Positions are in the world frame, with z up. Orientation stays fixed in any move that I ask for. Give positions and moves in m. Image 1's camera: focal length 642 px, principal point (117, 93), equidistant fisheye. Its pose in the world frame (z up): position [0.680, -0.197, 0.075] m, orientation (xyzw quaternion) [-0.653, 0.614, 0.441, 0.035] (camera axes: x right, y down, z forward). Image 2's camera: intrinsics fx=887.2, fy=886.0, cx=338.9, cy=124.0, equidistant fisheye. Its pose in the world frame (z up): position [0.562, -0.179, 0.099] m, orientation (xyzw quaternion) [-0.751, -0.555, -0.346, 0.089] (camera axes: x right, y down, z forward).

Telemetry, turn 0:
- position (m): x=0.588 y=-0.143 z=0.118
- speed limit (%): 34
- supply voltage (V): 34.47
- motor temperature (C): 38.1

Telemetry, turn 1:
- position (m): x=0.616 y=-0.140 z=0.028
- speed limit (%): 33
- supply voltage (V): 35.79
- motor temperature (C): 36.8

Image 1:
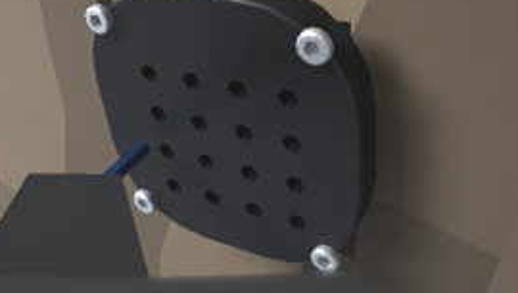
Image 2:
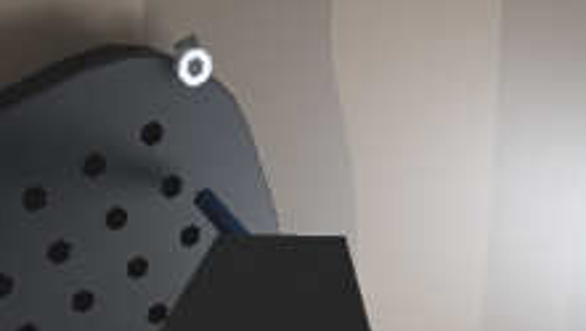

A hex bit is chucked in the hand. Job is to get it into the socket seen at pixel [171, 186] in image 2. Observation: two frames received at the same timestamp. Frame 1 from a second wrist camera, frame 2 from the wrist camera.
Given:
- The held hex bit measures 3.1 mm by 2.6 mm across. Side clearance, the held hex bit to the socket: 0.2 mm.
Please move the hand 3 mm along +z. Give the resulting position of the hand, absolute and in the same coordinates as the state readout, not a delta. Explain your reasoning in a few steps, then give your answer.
Now at x=0.616 y=-0.140 z=0.028
Move by x=0.000 y=0.000 z=0.003
x: 0.616 + 0.000 = 0.616
y: -0.140 + 0.000 = -0.140
z: 0.028 + 0.003 = 0.031
=> x=0.616 y=-0.140 z=0.031
